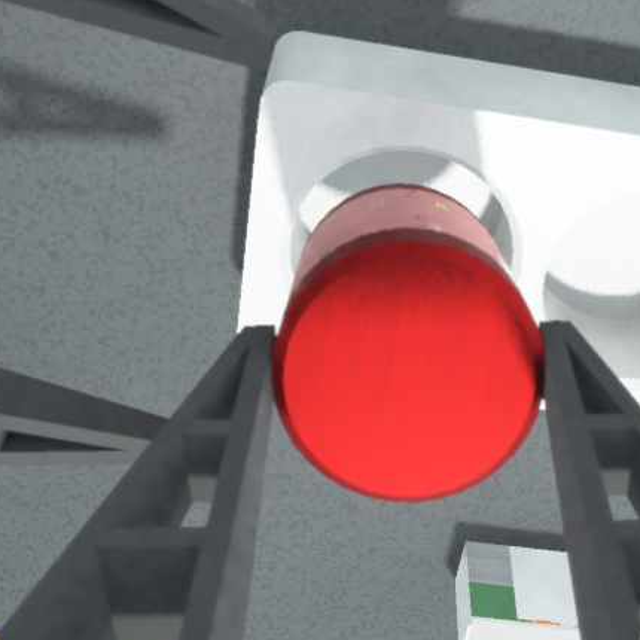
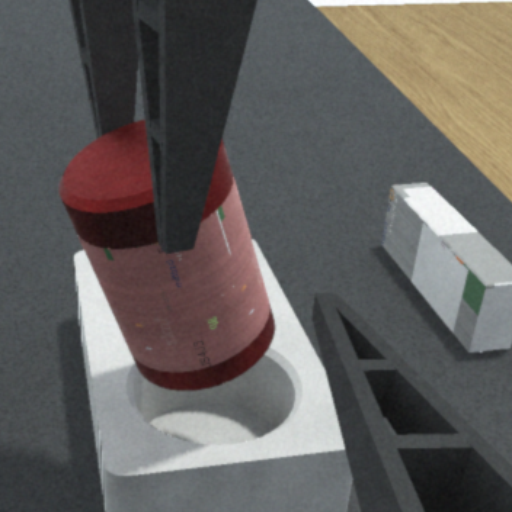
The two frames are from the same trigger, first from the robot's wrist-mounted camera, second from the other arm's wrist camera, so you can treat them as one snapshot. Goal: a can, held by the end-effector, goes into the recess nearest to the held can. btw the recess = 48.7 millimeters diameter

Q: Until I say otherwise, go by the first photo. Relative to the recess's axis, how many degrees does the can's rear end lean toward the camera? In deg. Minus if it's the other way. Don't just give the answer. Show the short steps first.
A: If it were straight, the can would be seen about 31° from end-on
It's seen about 13° from end-on
Its rear end leans 31 - 13 = 18° toward the camera, so its leading end points away from the camera
Answer: 18
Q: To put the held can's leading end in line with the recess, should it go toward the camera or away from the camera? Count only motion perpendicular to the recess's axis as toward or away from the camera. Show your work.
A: The first photo: leading end at [400, 284], recess at [401, 259]
The second photo: leading end at [205, 343], recess at [213, 383]
Let g be the gap along the axis, d the offset away from the first photo's camera, and s the offset to the right in the first photo
s ≈ -0.3 mm
In the first photo it looks 5.1 mm out along the axis: 0.49 g + 0.87 d = 5.1
In the second photo it looks 11.5 mm out along the axis: 0.78 g + 0.25 d + 0.58 s = 11.5
Solving: g = 16.0 mm, d = -3.1 mm
Answer: away
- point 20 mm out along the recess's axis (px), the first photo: [401, 308]
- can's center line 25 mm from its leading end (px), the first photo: [403, 316]
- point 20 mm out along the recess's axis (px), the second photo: [216, 329]
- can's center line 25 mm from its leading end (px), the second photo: [180, 275]
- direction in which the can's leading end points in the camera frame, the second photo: [0.30, 0.74, 0.60]
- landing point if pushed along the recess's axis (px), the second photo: [204, 386]
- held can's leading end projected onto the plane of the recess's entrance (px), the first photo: [399, 245]
